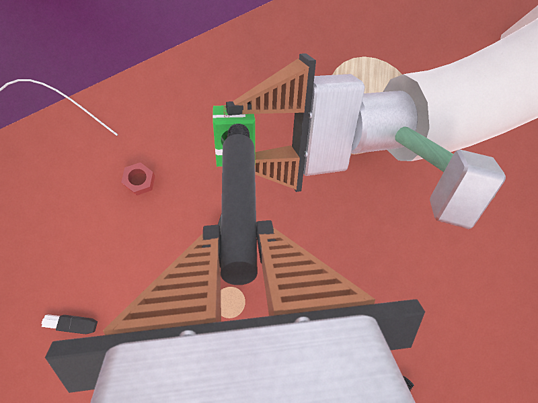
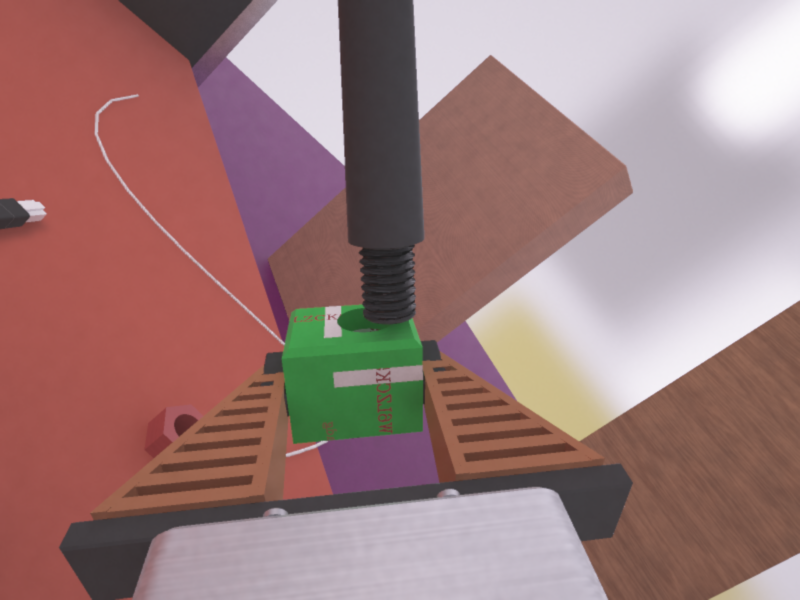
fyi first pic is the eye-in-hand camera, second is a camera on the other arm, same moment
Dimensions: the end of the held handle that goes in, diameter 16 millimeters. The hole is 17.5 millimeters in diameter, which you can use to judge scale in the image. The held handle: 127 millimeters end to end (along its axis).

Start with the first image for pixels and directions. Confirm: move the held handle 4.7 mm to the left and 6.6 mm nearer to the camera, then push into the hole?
No. That move goes the wrong way. Tilt the held handle's back end 3.1° to the right, pivoting on its leading end. Shift the held handle 4.7 mm to the left and 6.6 mm further from the camera. Then push it straight in.
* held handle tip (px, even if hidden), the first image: (238, 133)
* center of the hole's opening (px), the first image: (232, 140)
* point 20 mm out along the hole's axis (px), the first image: (233, 153)
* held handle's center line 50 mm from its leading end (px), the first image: (238, 171)
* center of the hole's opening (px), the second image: (365, 319)
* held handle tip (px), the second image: (389, 314)
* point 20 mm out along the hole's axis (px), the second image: (362, 256)
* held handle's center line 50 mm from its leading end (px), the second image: (381, 134)
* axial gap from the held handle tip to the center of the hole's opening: 2.9 mm
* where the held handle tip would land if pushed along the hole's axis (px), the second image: (389, 323)
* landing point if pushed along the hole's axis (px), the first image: (238, 131)
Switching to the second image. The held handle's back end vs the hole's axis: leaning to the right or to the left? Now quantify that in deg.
left, 0.6°
